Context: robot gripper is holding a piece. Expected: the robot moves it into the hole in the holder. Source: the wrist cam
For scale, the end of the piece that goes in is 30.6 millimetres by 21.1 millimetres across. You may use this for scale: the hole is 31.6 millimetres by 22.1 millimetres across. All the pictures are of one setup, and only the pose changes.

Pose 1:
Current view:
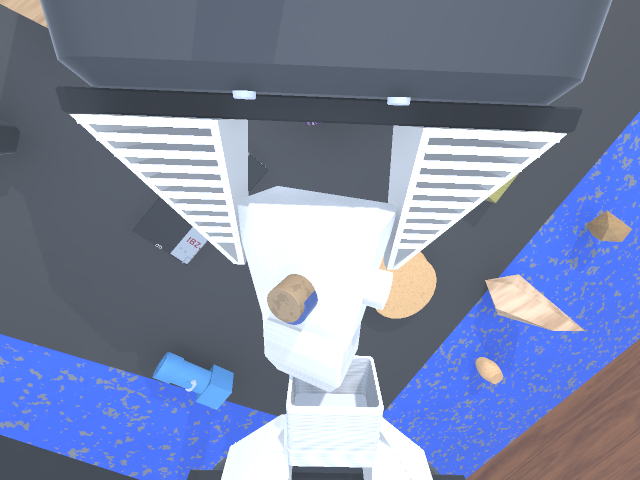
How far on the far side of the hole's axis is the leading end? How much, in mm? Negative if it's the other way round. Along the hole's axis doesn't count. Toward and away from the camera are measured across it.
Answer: 4
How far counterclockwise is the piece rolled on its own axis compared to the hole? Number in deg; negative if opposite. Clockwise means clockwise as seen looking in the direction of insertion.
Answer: -25
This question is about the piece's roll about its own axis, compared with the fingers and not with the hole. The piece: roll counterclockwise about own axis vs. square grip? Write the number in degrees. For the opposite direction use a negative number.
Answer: -25
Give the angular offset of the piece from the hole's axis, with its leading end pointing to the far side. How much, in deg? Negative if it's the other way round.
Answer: 0
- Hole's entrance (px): (333, 379)
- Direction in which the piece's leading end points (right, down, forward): [-0.04, 0.91, 0.41]

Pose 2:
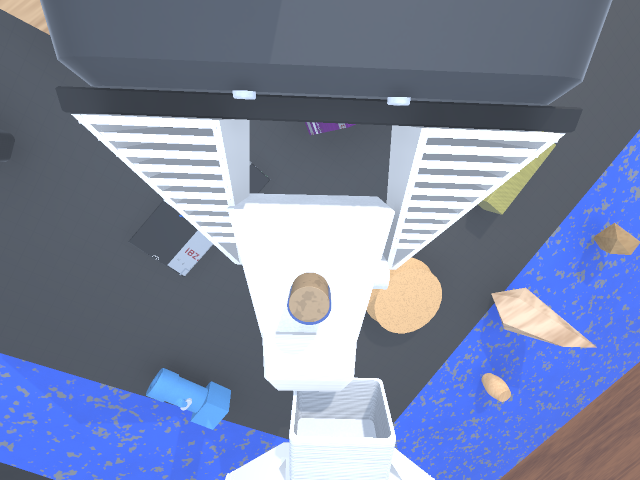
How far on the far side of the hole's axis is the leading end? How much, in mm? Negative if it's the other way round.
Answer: 9
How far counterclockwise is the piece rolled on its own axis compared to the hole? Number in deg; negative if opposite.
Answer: 0
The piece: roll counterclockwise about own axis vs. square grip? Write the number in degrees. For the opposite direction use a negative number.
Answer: 0
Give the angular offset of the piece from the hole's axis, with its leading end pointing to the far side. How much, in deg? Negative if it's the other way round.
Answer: -4
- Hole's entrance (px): (340, 405)
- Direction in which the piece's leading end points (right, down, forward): [-0.02, 0.95, 0.31]

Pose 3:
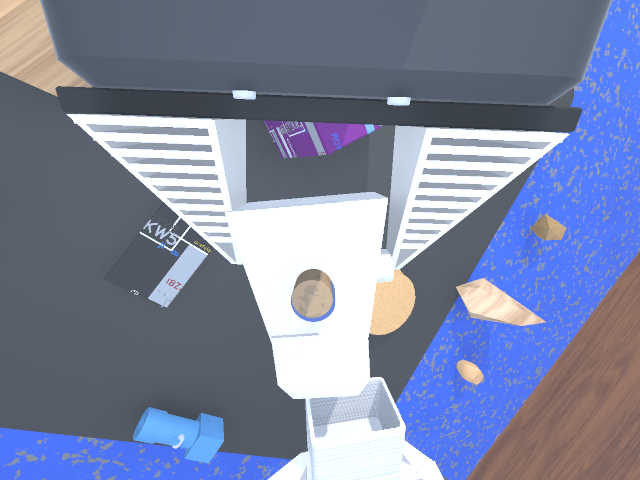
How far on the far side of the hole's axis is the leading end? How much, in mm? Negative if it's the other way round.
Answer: -2
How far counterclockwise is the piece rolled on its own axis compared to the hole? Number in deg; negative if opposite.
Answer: -10
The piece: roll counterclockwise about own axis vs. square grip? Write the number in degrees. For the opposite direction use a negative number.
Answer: -2
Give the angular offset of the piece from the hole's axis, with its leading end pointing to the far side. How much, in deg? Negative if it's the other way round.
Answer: -6
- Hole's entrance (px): (351, 406)
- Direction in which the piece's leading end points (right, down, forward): [0.09, 0.97, 0.23]

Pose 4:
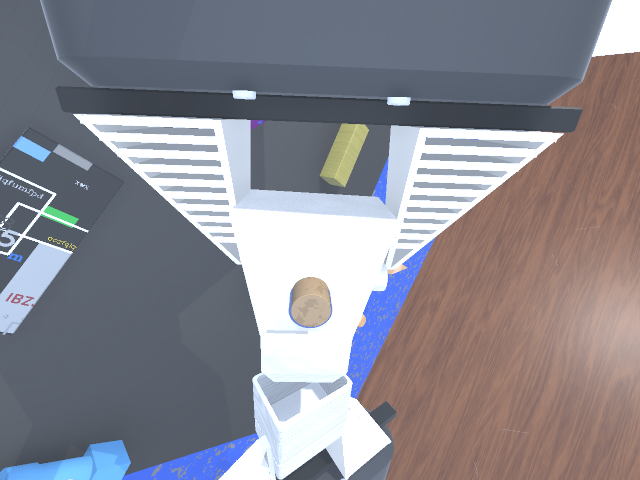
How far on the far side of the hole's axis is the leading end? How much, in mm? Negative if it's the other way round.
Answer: 0
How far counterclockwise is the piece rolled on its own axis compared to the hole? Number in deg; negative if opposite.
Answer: -32
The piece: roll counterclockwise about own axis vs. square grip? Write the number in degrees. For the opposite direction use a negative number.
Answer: 3
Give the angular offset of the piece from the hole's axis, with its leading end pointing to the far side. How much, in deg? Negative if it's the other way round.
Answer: -1
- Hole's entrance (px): (302, 380)
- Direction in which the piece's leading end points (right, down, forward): [-0.07, 0.91, 0.41]

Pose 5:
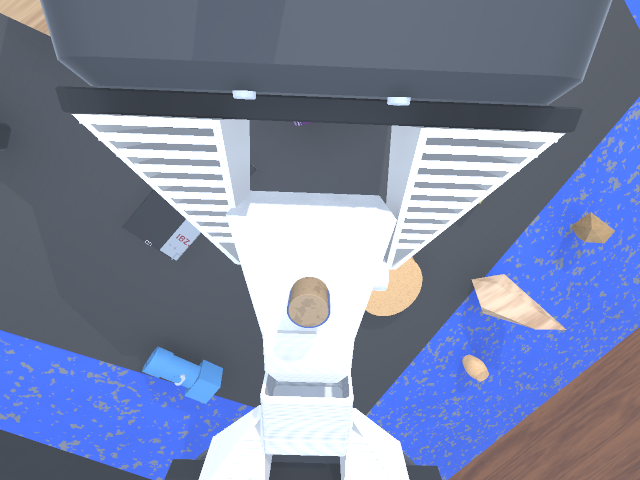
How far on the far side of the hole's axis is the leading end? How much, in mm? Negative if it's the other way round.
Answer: 0
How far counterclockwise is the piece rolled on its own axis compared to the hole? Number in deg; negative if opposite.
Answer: 0
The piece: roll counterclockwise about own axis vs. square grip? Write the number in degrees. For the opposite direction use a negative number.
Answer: 0
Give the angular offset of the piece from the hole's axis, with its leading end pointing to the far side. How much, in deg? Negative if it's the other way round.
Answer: 0
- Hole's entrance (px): (308, 371)
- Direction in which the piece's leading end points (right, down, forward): [-0.04, 0.91, 0.41]
